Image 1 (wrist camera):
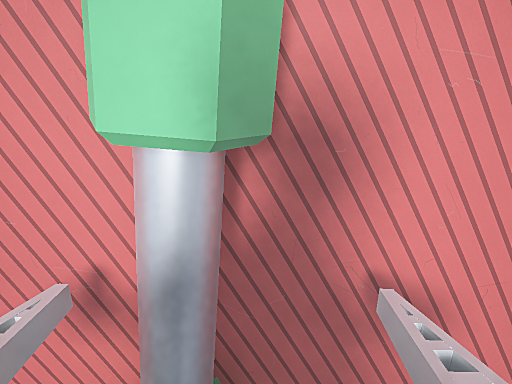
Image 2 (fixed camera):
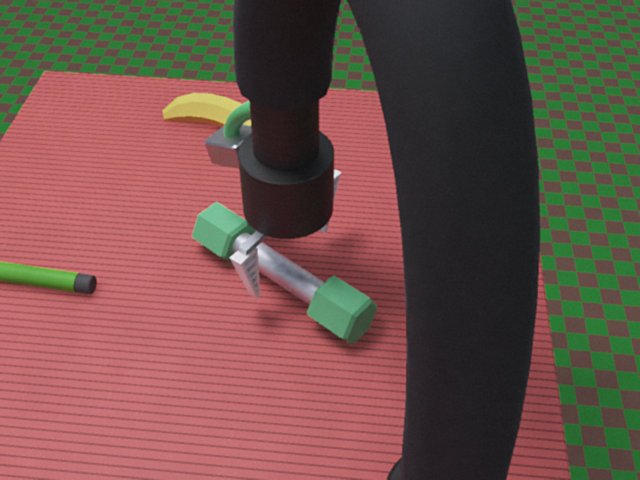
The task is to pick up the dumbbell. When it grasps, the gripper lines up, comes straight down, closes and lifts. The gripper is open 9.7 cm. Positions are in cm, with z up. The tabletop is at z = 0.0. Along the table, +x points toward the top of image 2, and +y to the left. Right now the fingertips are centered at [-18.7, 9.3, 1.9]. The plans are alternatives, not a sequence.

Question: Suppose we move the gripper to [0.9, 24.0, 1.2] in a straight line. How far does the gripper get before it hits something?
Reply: About 5.2 cm

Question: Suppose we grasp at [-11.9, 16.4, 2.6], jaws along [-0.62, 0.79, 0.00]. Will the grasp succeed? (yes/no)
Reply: no

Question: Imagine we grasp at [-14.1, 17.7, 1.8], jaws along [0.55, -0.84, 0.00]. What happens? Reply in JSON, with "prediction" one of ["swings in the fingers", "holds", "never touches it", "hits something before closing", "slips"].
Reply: {"prediction": "slips"}

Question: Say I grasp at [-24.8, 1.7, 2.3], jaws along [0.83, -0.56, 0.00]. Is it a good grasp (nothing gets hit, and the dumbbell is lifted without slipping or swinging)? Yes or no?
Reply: No

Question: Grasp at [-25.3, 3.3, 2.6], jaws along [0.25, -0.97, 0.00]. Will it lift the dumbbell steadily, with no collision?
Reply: No.
